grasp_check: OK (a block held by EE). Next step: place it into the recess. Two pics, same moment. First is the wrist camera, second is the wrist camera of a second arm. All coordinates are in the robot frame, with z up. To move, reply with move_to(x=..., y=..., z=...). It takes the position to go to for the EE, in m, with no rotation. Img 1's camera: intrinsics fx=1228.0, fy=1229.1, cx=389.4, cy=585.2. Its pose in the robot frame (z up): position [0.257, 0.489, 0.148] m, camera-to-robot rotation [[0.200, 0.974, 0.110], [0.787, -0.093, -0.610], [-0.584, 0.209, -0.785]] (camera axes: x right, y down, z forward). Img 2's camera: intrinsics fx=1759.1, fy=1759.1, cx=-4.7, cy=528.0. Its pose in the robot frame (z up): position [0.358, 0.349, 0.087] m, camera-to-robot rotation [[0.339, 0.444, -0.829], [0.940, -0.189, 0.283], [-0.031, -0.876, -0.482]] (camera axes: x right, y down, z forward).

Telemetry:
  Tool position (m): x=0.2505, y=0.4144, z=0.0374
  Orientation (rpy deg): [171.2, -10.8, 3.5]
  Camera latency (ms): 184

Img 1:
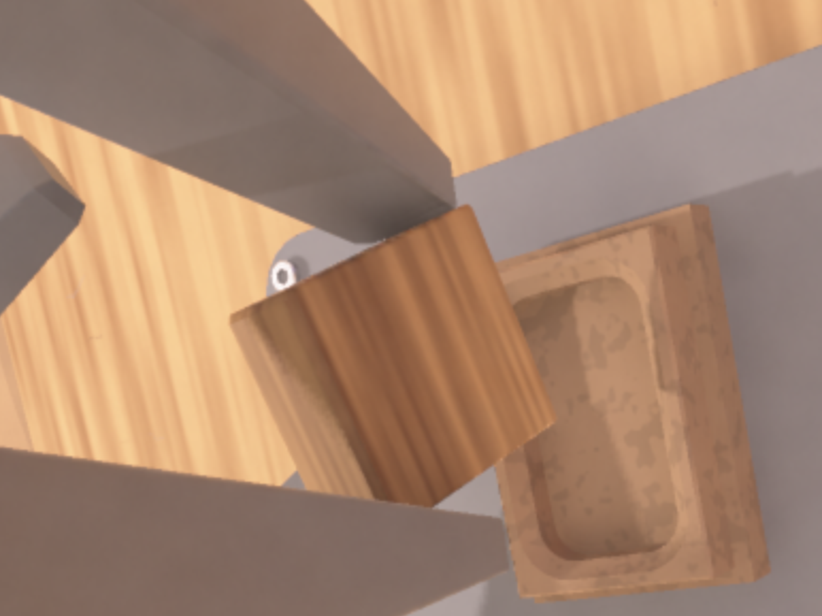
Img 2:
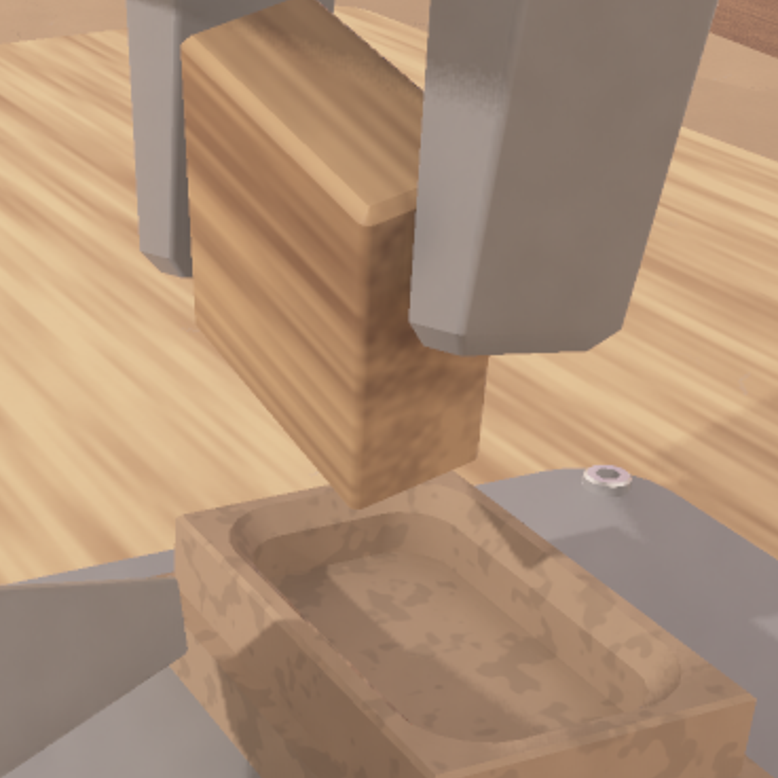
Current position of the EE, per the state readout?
x=0.2505, y=0.4144, z=0.0374
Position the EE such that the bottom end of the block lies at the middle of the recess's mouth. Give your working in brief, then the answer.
Now at x=0.2505, y=0.4144, z=0.0374
Move by x=0.0133, y=0.0030, z=-0.0122
x: 0.2505 + 0.0133 = 0.2638
y: 0.4144 + 0.0030 = 0.4174
z: 0.0374 - 0.0122 = 0.0252
So: move_to(x=0.2638, y=0.4174, z=0.0252)
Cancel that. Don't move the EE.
move_to(x=0.2505, y=0.4144, z=0.0374)
